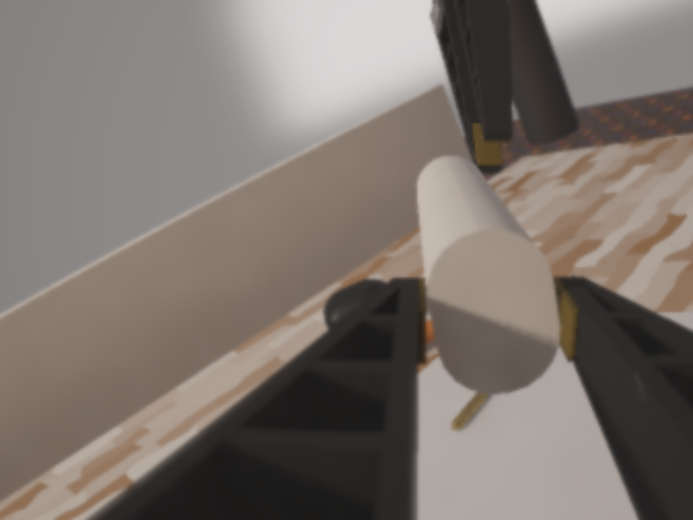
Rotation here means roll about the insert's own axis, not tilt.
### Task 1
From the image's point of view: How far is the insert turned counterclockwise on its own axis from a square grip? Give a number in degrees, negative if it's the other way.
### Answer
11
